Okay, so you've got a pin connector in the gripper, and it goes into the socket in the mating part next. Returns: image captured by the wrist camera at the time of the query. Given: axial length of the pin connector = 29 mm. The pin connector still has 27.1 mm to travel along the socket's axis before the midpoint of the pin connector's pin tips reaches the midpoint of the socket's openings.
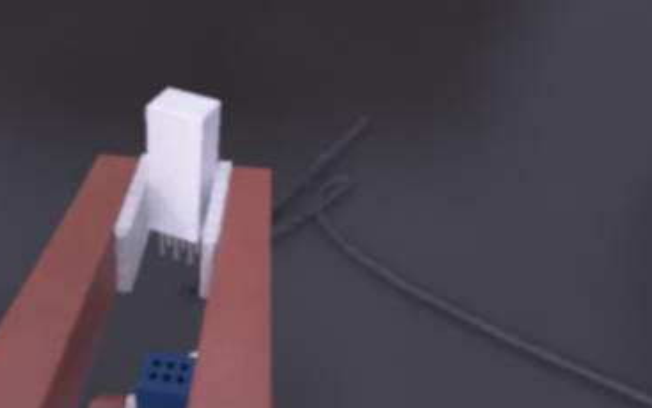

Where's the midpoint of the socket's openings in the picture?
(168, 370)

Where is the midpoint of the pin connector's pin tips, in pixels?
(180, 252)

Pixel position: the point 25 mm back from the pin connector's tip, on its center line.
(183, 123)

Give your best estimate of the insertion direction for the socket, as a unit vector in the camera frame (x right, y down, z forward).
[-0.11, 0.82, 0.55]

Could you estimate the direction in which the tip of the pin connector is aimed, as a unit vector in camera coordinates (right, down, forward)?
[-0.12, 0.88, 0.46]

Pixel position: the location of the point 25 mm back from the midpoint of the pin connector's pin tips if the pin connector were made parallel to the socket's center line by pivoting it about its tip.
(179, 133)

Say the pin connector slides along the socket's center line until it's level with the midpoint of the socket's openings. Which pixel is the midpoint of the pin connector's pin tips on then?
(181, 352)

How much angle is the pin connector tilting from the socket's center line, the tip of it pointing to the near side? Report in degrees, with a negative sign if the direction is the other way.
6

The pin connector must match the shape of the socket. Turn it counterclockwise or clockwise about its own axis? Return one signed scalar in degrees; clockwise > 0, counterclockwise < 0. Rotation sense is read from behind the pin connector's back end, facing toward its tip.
-13

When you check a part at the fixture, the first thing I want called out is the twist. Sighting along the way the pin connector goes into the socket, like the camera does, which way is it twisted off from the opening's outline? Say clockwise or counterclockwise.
clockwise

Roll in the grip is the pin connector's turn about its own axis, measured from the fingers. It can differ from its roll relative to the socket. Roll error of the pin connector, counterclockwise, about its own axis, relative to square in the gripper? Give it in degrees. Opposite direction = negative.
-18

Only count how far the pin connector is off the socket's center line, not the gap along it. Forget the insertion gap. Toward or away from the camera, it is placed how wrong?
Too far away from the camera

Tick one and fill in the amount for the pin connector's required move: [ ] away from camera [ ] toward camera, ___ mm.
Toward camera, 3.6 mm

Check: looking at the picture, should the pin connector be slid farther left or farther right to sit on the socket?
Farther left

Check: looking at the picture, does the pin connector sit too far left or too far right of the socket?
Too far right
